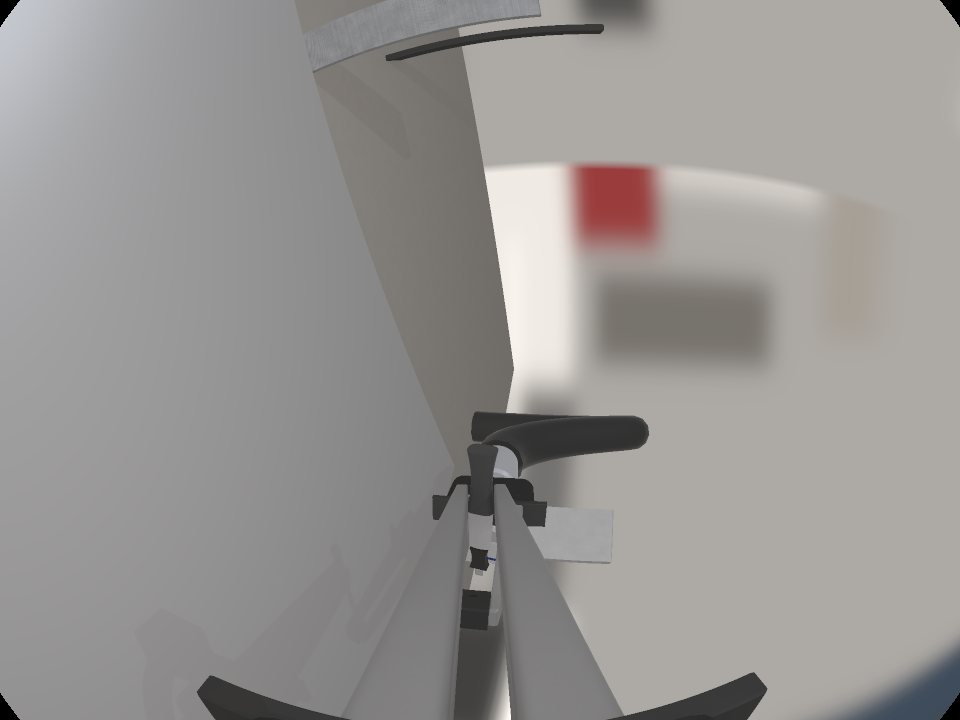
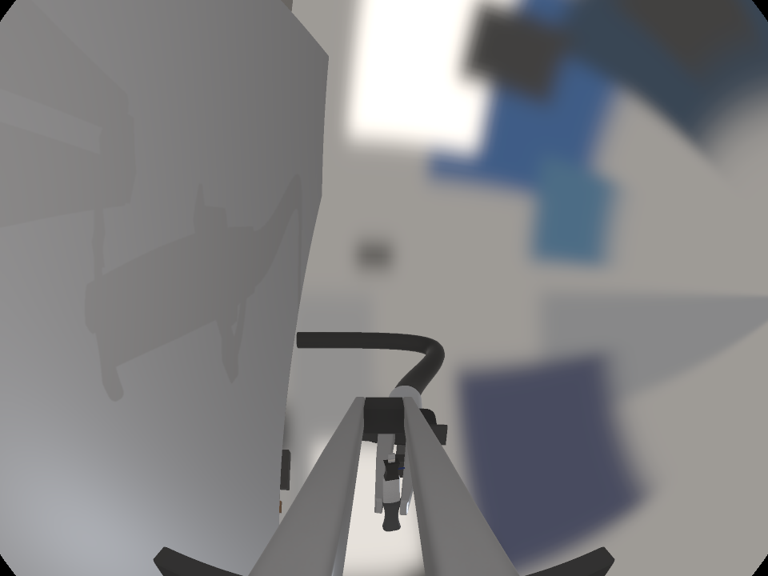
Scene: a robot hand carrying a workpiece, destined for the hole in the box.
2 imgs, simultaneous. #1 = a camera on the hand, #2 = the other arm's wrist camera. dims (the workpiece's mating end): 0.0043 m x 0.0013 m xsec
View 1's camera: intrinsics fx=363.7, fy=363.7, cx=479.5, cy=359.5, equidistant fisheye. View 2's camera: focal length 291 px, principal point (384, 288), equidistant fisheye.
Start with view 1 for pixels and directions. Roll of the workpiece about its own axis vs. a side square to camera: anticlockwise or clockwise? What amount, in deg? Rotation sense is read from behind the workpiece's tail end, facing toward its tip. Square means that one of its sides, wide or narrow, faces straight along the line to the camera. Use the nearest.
Hard to tell from this view: somewhere between 36° clockwise and 12° anticlockwise. I'd look again from closer, or from another side.
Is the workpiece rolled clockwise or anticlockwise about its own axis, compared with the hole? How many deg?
Unclear from this view: somewhere between 35° clockwise and 13° anticlockwise. I'd look again from closer, or from another side.
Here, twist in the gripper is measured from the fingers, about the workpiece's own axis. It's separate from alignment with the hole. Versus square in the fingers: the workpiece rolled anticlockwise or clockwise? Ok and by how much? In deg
Unclear from this view: probably between 34° clockwise and 14° anticlockwise. I'd look again from closer, or from another side.
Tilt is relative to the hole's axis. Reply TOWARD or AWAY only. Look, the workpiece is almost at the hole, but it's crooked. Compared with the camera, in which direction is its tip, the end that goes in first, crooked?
AWAY
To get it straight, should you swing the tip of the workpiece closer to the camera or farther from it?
closer
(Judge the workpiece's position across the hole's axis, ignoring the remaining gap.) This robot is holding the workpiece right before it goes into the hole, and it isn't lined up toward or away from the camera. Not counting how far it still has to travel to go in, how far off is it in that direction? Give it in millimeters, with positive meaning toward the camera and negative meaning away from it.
+2 mm
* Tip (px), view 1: (479, 574)
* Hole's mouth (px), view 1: (472, 595)
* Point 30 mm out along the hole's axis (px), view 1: (473, 553)
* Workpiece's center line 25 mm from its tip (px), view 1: (480, 540)
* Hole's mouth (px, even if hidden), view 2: (386, 430)
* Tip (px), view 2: (391, 453)
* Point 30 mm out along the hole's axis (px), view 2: (385, 471)
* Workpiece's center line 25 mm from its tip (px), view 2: (391, 482)
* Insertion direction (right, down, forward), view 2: [0.00, -1.00, 0.01]
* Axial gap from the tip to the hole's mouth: 1.7 cm
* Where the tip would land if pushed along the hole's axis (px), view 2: (391, 429)
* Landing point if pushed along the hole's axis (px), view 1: (478, 597)
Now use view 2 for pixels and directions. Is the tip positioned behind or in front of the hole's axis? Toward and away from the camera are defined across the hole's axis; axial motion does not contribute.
Behind
